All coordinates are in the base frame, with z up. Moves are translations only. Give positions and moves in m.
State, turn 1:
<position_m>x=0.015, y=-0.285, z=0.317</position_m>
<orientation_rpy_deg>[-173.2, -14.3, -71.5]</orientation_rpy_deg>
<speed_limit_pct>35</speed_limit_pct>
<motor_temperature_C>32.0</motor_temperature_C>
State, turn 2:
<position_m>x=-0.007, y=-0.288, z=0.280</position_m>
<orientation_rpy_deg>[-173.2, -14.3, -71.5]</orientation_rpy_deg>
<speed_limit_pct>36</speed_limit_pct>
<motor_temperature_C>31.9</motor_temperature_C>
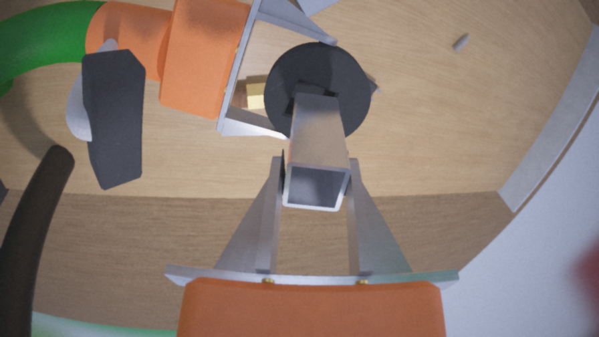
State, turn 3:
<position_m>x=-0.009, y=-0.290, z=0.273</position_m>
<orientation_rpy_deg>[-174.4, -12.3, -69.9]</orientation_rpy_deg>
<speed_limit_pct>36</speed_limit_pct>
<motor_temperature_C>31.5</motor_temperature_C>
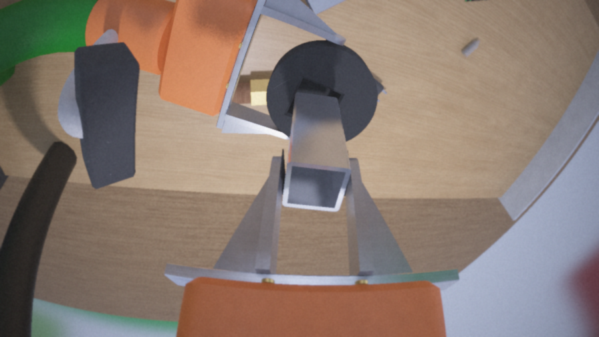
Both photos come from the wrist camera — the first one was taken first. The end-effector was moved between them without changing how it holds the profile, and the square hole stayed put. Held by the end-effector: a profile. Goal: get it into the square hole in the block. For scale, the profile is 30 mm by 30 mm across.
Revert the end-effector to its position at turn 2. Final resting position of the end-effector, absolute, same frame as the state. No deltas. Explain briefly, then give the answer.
Now at x=-0.009, y=-0.290, z=0.273
Move by x=0.002, y=0.002, z=0.007
x: -0.009 + 0.002 = -0.007
y: -0.290 + 0.002 = -0.288
z: 0.273 + 0.007 = 0.280
Final answer: x=-0.007, y=-0.288, z=0.280

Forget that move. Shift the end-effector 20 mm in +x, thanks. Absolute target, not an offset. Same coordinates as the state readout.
x=0.011, y=-0.290, z=0.273
